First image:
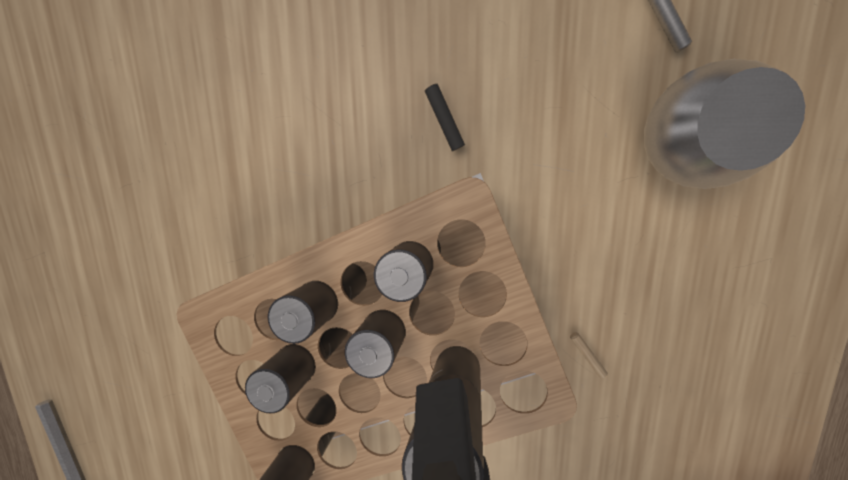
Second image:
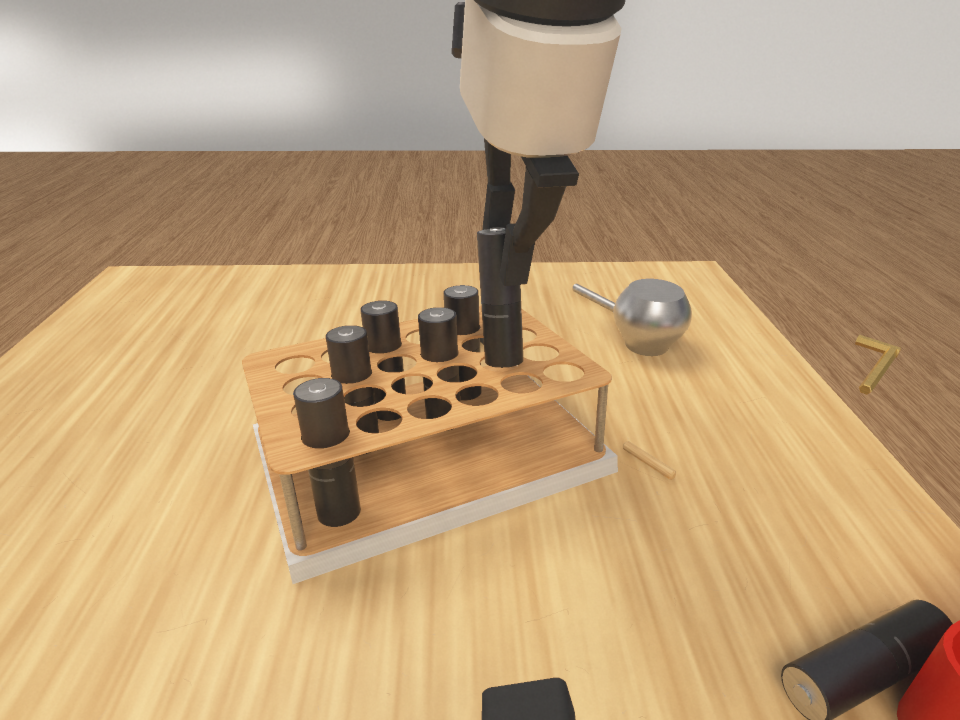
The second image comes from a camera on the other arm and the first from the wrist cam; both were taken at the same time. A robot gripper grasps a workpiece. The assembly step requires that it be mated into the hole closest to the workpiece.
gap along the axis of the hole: 2 mm
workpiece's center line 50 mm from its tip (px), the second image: (499, 270)
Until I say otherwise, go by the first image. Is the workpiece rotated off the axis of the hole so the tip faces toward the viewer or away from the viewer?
away
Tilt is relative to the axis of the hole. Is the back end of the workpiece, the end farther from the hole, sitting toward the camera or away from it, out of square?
Toward the camera
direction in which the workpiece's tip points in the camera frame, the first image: [0.15, 0.01, 0.99]
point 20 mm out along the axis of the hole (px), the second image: (499, 328)
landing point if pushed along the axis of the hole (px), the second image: (504, 363)
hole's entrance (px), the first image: (452, 361)
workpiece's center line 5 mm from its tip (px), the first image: (457, 372)
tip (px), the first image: (457, 368)
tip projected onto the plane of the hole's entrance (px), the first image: (457, 366)
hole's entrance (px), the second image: (499, 361)
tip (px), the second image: (504, 361)
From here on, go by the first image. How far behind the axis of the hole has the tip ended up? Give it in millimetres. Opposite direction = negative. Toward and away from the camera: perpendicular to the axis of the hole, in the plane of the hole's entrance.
2
